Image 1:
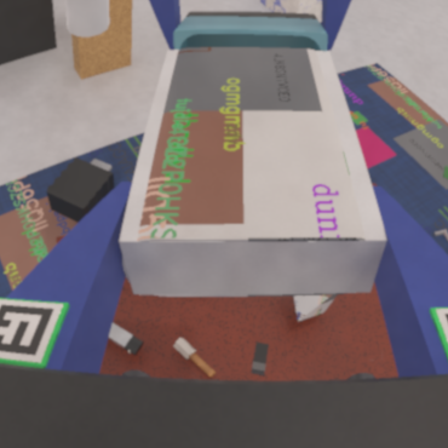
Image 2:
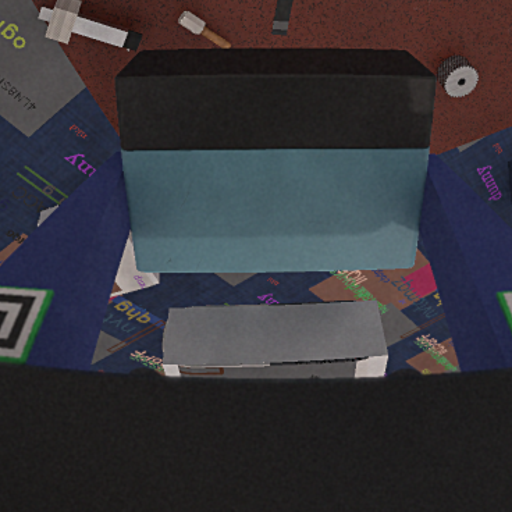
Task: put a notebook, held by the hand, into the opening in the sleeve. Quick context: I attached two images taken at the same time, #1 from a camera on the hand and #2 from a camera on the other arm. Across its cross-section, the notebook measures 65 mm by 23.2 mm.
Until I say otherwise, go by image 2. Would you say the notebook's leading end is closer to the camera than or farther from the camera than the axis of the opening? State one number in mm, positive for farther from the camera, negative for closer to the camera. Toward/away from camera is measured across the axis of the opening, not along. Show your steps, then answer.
Image 2: tip at [272, 332], opening at [274, 242]
Image 1: tip at [247, 72], opening at [250, 59]
Let g be the gap along the axis, d the offset away from image 2's camera, and s the offset to the right in image 2
s ≈ -0.8 mm
In image 2 it looks 26.6 mm out along the axis: 0.85 g - 0.52 d = 26.6
In image 1 it looks 5.4 mm out along the axis: 0.27 g + 0.96 d - 0.05 s = 5.4
Solving: g = 29.6 mm, d = -2.7 mm
=> -2.7
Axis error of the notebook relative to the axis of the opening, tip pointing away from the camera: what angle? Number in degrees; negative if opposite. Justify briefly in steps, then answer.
Tip at [272, 332]
20 mm back along its center line: [274, 370]
If it were straight, that would be at [272, 380]
The difference has a component of 8.8 px farther from the camera
At about 2.19 px/mm, that's 8.8 / 2.19 = 4.0 mm
Its back end leans asin(4.0 / 20) = 12° that way, so its tip points closer to the camera
=> -12
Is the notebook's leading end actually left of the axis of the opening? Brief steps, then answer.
Tip at [272, 332], opening at [274, 242]
Gap along the axis ≈ 29.6 mm
Pushed straight in, it lands at [271, 247]
Its miss has a component of 3.1 px left
Scale that way ≈ 3.76 px/mm
Offset = 3.1 / 3.76 = 0.8 mm
=> Yes
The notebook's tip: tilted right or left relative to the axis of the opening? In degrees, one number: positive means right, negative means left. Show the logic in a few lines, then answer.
Tip at [272, 332]
20 mm back along its center line: [274, 370]
If it were straight, that would be at [272, 380]
The difference has a component of 1.6 px right
At about 3.17 px/mm, that's 1.6 / 3.17 = 0.5 mm
Its back end leans asin(0.5 / 20) = 1° that way, so its tip points left
=> -1
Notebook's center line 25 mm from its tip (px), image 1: [247, 105]
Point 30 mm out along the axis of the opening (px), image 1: [249, 78]
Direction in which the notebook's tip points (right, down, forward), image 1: [-0.05, -0.71, 0.71]
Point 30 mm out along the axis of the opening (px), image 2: [275, 328]
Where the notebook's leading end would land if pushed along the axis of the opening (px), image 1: [248, 54]
